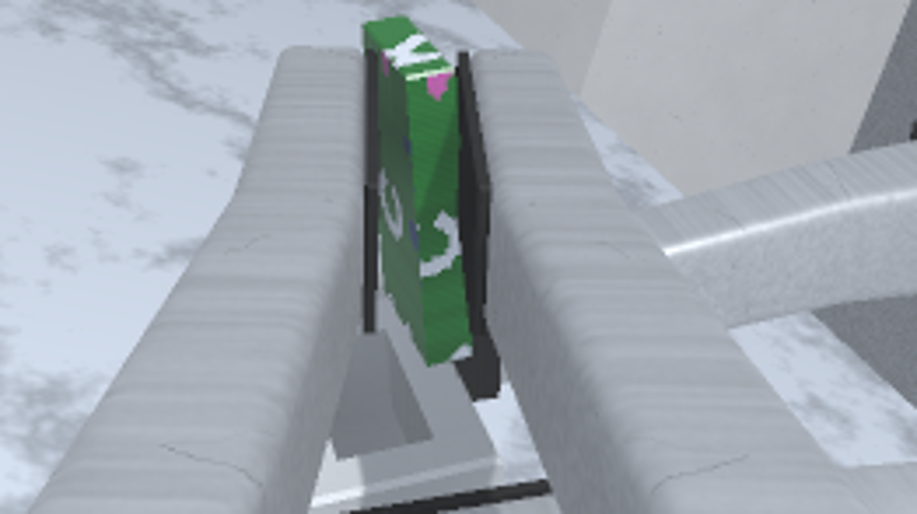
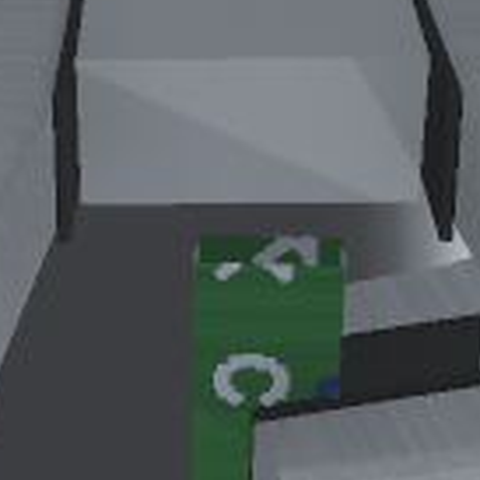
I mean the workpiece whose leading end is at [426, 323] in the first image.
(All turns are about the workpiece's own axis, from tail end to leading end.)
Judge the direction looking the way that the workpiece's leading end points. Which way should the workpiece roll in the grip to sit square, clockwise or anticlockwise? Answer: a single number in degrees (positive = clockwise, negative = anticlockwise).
17

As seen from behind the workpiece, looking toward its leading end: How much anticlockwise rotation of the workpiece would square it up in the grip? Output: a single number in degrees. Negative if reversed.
-17

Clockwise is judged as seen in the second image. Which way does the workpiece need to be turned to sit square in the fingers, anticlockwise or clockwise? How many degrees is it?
Anticlockwise, 17 degrees
